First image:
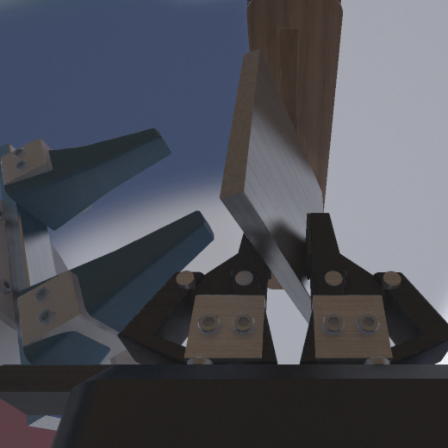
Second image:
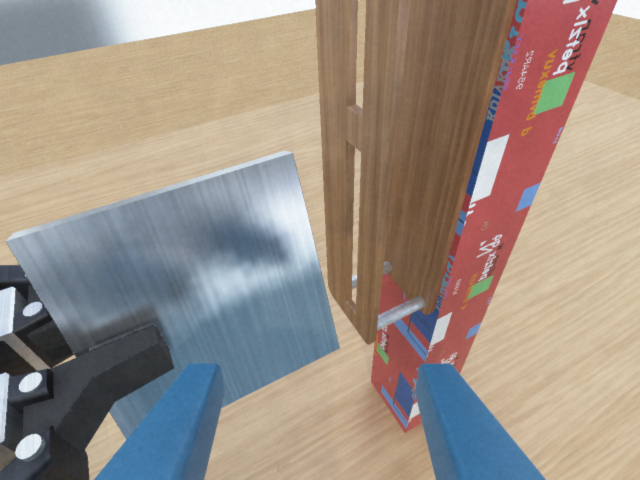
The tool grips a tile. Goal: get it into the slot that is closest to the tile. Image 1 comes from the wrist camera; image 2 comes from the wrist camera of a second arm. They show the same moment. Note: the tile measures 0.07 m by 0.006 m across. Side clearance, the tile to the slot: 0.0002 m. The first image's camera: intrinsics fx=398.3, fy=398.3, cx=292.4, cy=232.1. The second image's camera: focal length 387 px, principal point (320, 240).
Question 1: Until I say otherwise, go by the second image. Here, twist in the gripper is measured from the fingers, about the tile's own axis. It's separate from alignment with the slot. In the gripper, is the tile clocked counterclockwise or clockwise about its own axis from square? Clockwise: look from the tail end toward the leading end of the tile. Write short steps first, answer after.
Across its leading end, its midline runs from (289, 151) to (336, 343)
Square in the fingers, that would run from (308, 165) to (320, 321)
So it's rolled about 21° counterclockwise
Final answer: counterclockwise
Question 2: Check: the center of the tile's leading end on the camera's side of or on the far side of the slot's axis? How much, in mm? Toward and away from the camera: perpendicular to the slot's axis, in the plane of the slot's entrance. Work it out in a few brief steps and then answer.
The second image: leading end at (315, 258), slot at (351, 242)
The first image: leading end at (288, 133), slot at (288, 116)
Let g be the gap along the axis, d the offset away from the second image's camera, and s the offset downward in the second image
s ≈ 0.3 mm
In the second image it looks 12.6 mm out along the axis: 0.92 g + 0.38 d = 12.6
In the first image it looks 6.6 mm out along the axis: 0.54 g - 0.64 d - 0.55 s = 6.6
Solving: g = 13.4 mm, d = 0.7 mm
Final answer: far side, 0.7 mm
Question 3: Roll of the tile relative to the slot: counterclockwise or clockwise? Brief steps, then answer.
Across its leading end, its midline runs from (289, 151) to (336, 343)
Matched to the slot, that would run from (308, 165) to (320, 321)
So it's rolled about 21° counterclockwise
Final answer: counterclockwise
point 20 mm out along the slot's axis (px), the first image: (288, 145)
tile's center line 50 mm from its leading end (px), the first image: (288, 226)
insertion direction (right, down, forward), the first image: [0.00, -0.75, 0.66]
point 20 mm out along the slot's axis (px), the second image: (297, 265)
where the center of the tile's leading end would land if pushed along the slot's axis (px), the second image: (351, 244)
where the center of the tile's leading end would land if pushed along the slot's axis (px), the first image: (288, 114)
